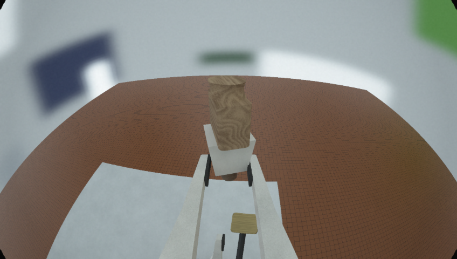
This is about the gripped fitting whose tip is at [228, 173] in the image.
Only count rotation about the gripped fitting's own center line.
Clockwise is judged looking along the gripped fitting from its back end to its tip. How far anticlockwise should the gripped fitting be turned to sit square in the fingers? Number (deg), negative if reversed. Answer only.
-13
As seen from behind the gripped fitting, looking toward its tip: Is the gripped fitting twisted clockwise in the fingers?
No
